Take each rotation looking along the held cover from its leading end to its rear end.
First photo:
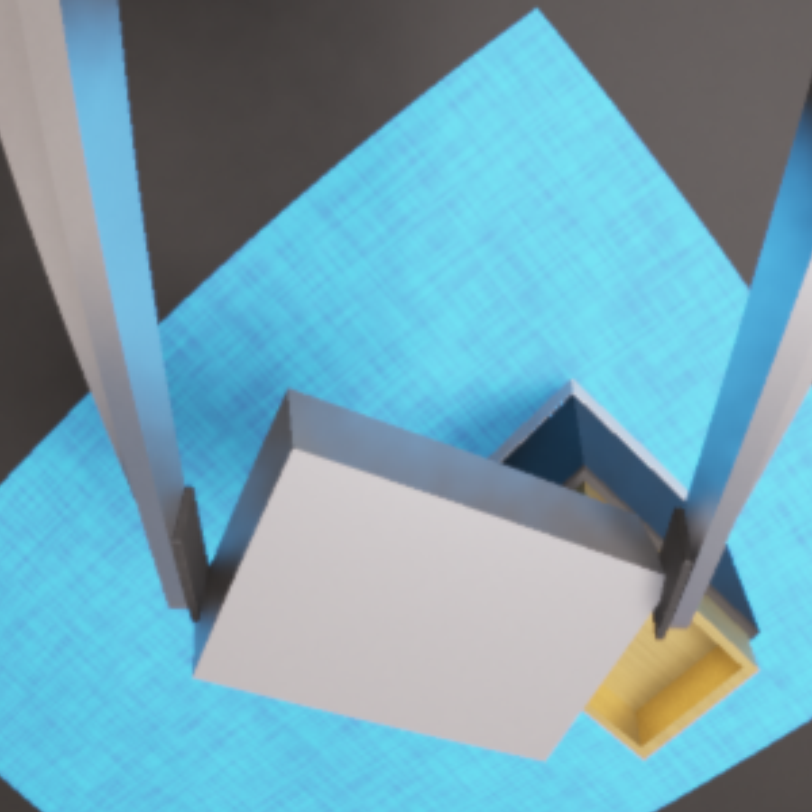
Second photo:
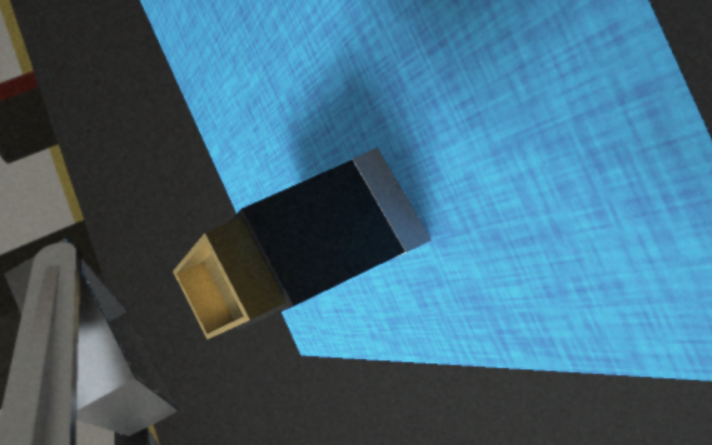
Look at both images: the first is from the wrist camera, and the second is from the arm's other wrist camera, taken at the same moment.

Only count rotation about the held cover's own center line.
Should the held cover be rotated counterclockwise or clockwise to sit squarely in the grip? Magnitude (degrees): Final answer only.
Clockwise, 24 degrees
